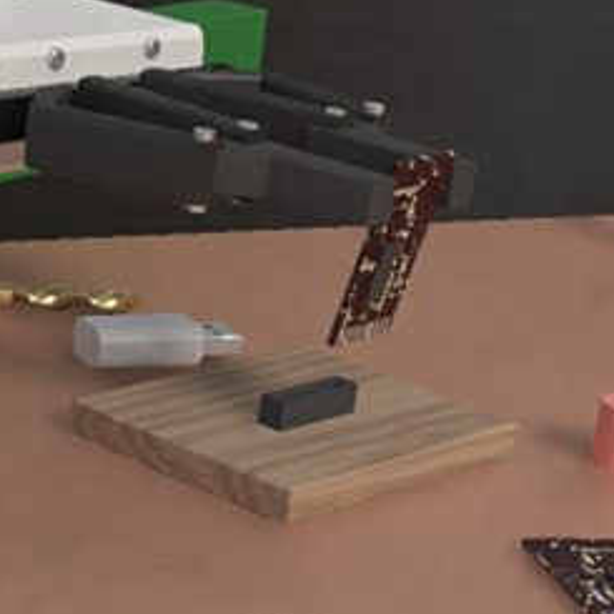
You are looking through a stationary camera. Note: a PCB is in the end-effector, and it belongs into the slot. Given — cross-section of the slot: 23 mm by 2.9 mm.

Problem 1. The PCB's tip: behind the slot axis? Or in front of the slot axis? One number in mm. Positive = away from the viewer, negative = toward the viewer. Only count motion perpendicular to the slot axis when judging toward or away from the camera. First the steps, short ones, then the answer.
Lower end at x=357, y=338, slot at x=310, y=388
Gap along the axis ≈ 15.0 mm
Pushed straight in, it lands at x=346, y=402
Its miss has a component of 9.1 px toward the viewer
Scale that way ≈ 1.36 px/mm
Offset = 9.1 / 1.36 = 6.7 mm
Answer: -6.7
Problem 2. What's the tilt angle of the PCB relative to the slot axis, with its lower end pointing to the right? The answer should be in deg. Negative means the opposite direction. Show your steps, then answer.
Lower end at x=357, y=338
30 mm back along its center line: x=404, y=214
If it were straight, that would be at x=378, y=202
The difference has a component of 26.4 px to the right
At about 4.65 px/mm, that's 26.4 / 4.65 = 5.7 mm
Its top leans asin(5.7 / 30) = 11° that way, so its lower end points to the left
Answer: -11
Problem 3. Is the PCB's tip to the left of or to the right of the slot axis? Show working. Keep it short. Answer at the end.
Lower end at x=357, y=338, slot at x=310, y=388
Gap along the axis ≈ 15.0 mm
Pushed straight in, it lands at x=346, y=402
Its miss has a component of 37.7 px to the right
Scale that way ≈ 4.4 px/mm
Offset = 37.7 / 4.4 = 8.6 mm
Answer: Right
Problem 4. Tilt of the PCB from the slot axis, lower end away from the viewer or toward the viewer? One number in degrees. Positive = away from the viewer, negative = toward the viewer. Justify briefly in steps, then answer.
If it were straight, the PCB would be seen about 74° from end-on
It's seen about 67° from end-on
Its top leans 74 - 67 = 7° toward the viewer, so its lower end points away from the viewer
Answer: +7
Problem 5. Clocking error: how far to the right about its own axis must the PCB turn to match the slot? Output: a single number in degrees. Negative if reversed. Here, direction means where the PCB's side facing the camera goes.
-3
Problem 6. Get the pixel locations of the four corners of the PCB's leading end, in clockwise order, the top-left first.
x=325, y=344, x=382, y=328, x=387, y=331, x=330, y=347
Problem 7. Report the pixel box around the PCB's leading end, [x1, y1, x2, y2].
[325, 328, 387, 347]
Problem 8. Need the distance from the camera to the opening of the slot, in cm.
53.5 cm
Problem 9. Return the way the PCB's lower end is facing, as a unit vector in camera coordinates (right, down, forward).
[-0.26, 0.74, 0.62]
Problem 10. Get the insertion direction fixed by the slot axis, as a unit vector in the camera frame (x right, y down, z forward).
[-0.10, 0.86, 0.50]
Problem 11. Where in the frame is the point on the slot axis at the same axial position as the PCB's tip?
x=320, y=324
